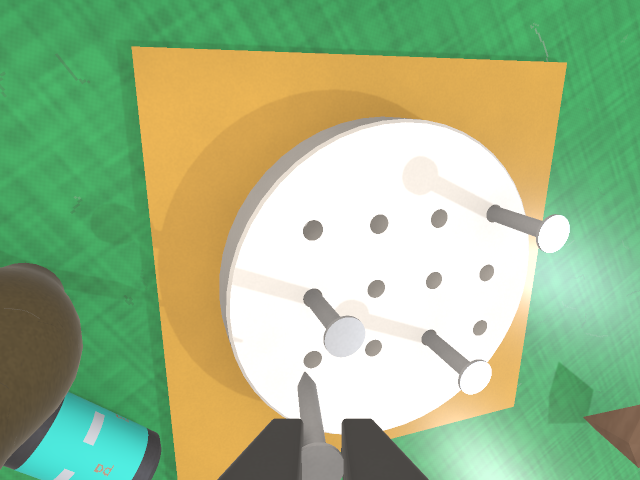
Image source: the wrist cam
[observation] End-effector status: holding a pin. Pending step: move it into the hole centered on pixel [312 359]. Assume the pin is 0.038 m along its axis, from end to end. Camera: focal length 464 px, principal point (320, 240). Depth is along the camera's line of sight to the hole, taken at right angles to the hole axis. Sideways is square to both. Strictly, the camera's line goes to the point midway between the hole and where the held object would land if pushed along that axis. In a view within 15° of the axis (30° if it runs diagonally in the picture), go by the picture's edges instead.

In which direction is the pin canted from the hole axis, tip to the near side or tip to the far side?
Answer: far side
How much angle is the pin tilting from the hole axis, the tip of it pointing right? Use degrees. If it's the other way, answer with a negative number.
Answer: 11
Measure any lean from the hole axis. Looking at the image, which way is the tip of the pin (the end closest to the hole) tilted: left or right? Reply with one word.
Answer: right
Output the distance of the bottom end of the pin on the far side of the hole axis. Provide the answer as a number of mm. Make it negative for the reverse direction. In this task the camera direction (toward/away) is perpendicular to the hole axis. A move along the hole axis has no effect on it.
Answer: -6.8
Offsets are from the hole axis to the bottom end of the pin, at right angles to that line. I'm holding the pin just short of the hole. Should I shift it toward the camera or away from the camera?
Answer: I should shift it away from the camera.
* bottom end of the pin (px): (304, 372)
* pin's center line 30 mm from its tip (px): (314, 442)
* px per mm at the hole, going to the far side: 2.6
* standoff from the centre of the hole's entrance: 12.4 mm
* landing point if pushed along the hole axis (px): (292, 351)
